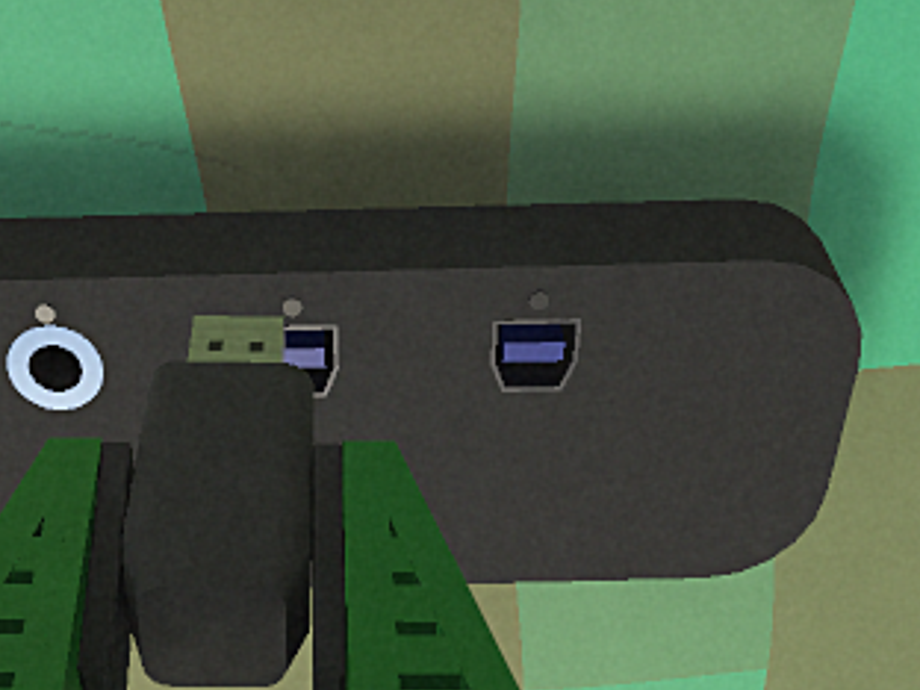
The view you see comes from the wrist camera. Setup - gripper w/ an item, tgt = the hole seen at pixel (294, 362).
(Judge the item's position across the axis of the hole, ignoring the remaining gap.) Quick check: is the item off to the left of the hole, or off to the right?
It's off to the left.
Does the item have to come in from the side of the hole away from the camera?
No
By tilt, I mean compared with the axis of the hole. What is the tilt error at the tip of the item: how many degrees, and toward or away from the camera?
2° away from the camera
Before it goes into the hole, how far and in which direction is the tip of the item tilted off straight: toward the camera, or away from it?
2° away from the camera
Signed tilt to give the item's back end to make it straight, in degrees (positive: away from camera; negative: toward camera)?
+2°
